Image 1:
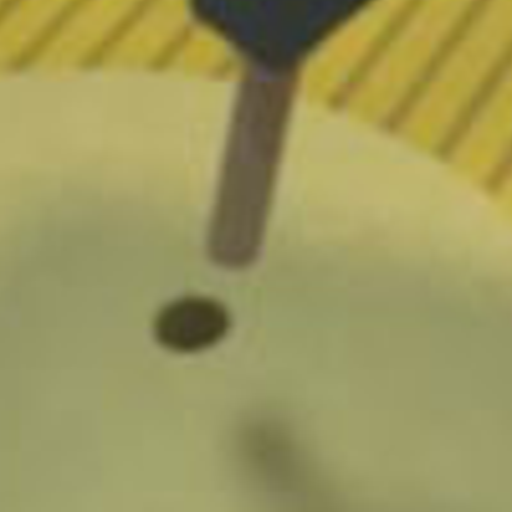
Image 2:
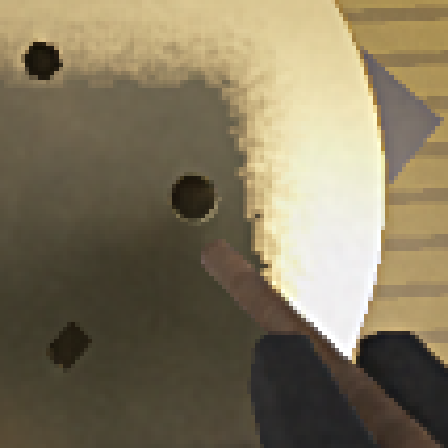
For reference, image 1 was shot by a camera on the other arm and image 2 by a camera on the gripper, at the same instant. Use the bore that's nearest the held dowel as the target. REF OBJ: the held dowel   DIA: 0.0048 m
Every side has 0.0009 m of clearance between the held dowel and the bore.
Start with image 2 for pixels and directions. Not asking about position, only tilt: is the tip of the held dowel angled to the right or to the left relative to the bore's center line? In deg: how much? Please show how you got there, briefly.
Tip at (216, 255)
30 mm back along its center line: (322, 361)
If it were straight, that would be at (293, 312)
The difference has a component of 29.6 px to the right
At about 8.68 px/mm, that's 29.6 / 8.68 = 3.4 mm
Its tail end leans asin(3.4 / 30) = 7° that way, so its tip points to the left
Final answer: left, 7 degrees

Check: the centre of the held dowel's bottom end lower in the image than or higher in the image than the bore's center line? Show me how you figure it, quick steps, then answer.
Tip at (216, 255), bore at (194, 198)
Gap along the axis ≈ 12.3 mm
Pushed straight in, it lands at (192, 237)
Its miss has a component of 39.5 px toward the bottom of the picture
Scale that way ≈ 6.96 px/mm
Offset = 39.5 / 6.96 = 5.7 mm
Final answer: lower

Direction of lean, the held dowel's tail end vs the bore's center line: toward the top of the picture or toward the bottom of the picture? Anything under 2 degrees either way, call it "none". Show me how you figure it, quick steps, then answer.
Tip at (216, 255)
30 mm back along its center line: (322, 361)
If it were straight, that would be at (293, 312)
The difference has a component of 51.5 px toward the bottom of the picture
At about 9.1 px/mm, that's 51.5 / 9.1 = 5.7 mm
Its tail end leans asin(5.7 / 30) = 11° that way, so its tip points toward the top of the picture
Final answer: down

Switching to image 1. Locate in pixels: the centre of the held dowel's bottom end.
(232, 250)

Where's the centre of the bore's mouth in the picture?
(192, 320)

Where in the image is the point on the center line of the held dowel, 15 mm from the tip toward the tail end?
(258, 124)

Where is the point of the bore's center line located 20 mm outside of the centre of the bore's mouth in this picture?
(170, 161)

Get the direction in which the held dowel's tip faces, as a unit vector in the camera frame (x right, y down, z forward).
[-0.25, 0.78, 0.57]

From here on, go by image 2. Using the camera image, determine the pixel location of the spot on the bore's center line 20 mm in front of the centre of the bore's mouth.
(235, 223)

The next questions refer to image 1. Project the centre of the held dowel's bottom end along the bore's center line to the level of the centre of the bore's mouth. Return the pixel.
(243, 346)

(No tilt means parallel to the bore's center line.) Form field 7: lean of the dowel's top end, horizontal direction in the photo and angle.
Right, 13°

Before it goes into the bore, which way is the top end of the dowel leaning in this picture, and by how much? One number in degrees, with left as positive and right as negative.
-13°
